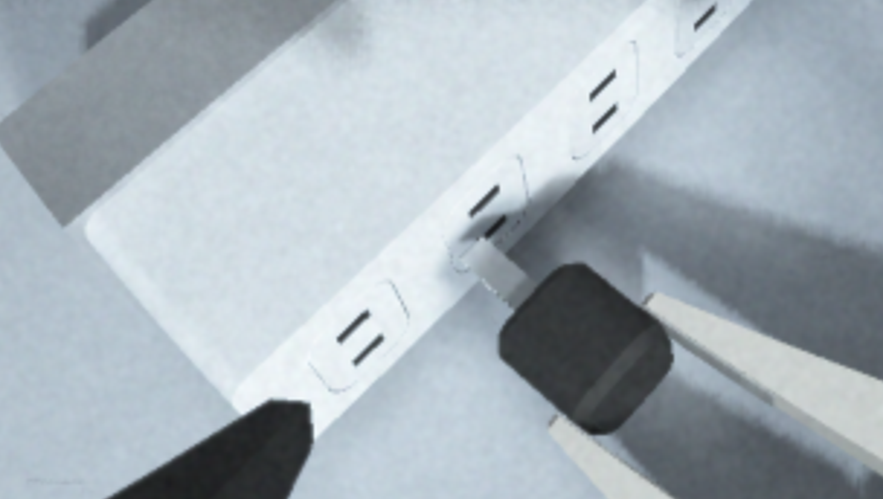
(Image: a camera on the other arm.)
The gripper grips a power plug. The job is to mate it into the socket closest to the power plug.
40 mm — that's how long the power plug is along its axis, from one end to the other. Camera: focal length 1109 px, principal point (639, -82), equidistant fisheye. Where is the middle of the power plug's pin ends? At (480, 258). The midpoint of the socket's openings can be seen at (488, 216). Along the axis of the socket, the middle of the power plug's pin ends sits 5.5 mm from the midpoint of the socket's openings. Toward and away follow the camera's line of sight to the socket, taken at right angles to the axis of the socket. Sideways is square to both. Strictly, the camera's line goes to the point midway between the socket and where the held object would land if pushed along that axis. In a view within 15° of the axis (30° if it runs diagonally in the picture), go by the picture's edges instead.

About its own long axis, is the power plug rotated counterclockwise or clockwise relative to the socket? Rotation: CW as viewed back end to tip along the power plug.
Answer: Counterclockwise

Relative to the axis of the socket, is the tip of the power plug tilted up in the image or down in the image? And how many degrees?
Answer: 2° up

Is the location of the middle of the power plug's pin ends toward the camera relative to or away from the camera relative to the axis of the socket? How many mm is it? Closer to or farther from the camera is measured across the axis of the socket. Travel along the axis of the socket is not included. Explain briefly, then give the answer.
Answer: Tip at (480, 258), socket at (488, 216)
Gap along the axis ≈ 5.5 mm
Pushed straight in, it lands at (460, 241)
Its miss has a component of 5.4 px toward the camera
Scale that way ≈ 2.01 px/mm
Offset = 5.4 / 2.01 = 2.7 mm
=> 2.7 mm toward

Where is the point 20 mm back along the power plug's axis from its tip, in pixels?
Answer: (553, 321)

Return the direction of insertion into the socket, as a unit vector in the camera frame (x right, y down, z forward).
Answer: [-0.77, -0.46, 0.44]

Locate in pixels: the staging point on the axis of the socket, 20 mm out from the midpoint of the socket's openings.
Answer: (563, 274)

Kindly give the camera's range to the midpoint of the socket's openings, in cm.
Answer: 22.4 cm

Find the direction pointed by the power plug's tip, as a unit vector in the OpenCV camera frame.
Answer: [-0.74, -0.47, 0.48]
